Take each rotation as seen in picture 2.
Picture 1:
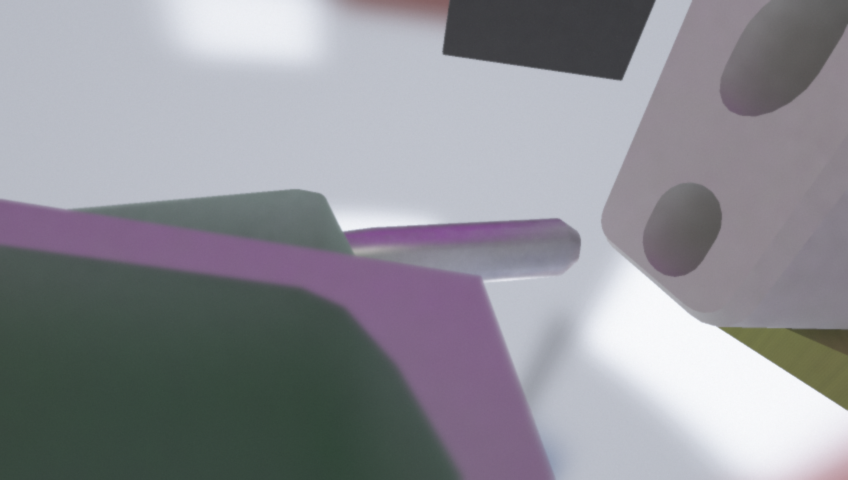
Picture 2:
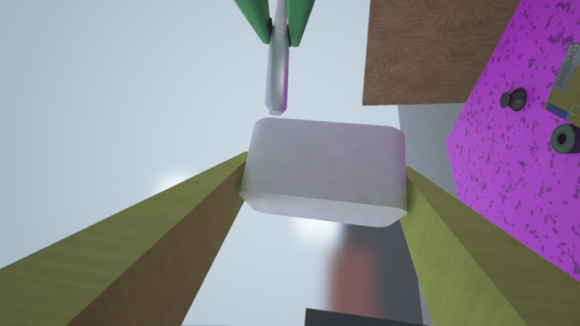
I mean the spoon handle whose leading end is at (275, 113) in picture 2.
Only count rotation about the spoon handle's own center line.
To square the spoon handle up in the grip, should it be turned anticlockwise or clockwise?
Anticlockwise

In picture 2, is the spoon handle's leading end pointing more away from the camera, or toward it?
Toward

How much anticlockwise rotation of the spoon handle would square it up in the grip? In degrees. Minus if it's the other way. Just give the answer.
14
